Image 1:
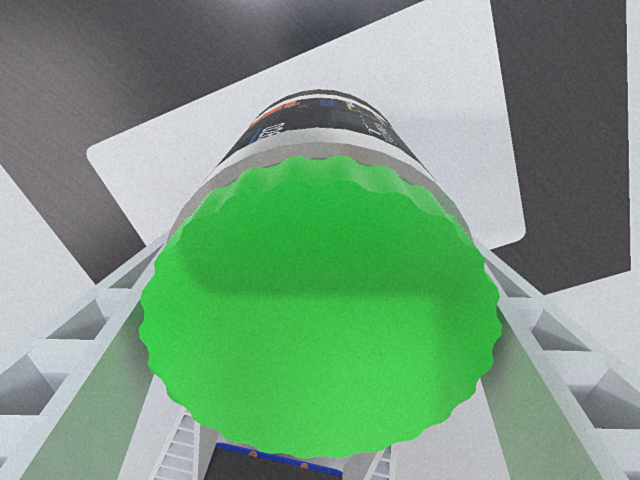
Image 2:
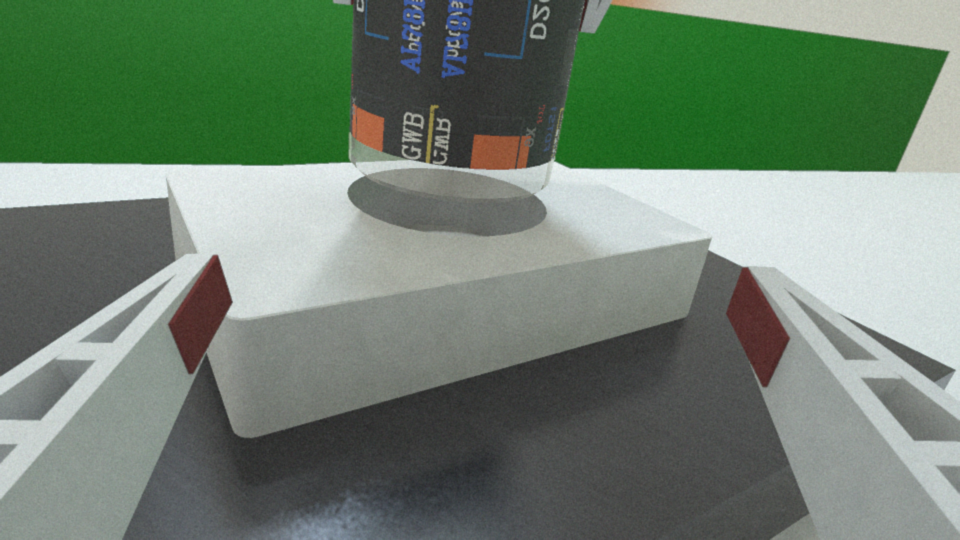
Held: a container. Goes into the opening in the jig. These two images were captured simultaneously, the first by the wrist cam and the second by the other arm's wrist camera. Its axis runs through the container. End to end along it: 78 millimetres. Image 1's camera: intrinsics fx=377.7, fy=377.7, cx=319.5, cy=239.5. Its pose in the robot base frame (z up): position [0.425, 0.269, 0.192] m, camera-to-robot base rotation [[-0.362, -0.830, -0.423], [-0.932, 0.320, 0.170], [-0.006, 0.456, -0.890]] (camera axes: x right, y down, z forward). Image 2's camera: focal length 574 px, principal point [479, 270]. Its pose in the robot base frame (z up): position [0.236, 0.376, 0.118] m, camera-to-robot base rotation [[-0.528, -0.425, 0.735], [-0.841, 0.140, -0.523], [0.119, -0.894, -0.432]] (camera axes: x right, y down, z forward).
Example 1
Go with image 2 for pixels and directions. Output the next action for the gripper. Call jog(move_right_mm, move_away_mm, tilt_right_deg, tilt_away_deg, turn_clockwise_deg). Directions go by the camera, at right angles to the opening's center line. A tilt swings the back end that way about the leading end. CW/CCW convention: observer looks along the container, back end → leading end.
jog(0.2, -0.1, 0, 0, 0)
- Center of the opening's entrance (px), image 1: [320, 180]
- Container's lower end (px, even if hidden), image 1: [319, 188]
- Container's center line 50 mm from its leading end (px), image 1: [320, 262]
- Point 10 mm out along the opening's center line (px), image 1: [320, 189]
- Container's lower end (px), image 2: [450, 169]
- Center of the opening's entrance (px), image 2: [448, 197]
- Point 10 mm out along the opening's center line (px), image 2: [451, 166]
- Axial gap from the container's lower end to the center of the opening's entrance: 9 mm
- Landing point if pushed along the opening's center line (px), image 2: [448, 197]
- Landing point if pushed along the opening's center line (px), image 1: [320, 179]
